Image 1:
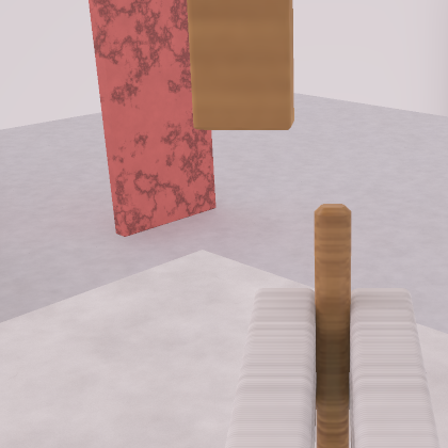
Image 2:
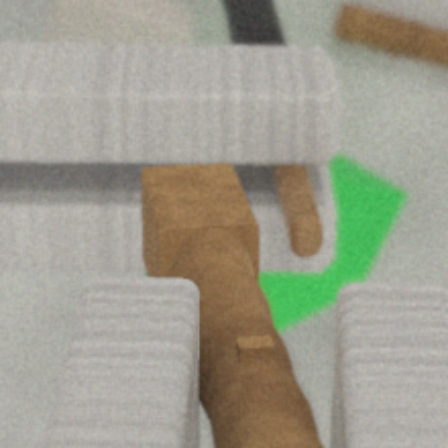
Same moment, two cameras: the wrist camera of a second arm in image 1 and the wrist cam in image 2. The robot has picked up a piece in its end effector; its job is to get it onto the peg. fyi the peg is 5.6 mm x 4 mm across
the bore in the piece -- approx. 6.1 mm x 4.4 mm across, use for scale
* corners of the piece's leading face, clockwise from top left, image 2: (140, 166), (232, 161), (231, 258), (142, 264)
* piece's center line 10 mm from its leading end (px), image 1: (243, 39)

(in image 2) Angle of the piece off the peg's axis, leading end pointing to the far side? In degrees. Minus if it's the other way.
-1
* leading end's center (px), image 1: (246, 126)

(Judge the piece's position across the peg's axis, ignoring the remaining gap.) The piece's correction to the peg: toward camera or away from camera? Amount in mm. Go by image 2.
Away from camera, 13 mm.

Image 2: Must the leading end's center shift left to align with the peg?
no
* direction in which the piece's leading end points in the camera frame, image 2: [-0.20, -0.53, 0.82]

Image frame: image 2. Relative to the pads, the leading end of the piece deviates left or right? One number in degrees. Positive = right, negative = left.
-12
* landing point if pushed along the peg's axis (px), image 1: (251, 240)
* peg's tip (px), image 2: (307, 240)
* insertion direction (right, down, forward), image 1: [0.00, 0.90, 0.43]
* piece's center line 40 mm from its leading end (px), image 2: (257, 414)
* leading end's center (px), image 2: (187, 213)
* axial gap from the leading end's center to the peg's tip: 15 mm

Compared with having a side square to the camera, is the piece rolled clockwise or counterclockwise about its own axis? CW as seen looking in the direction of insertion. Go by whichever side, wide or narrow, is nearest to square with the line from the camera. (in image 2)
clockwise
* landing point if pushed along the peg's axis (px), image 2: (182, 159)
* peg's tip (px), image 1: (332, 205)
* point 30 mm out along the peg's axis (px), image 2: (338, 367)

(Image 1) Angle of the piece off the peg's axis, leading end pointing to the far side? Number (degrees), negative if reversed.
-6
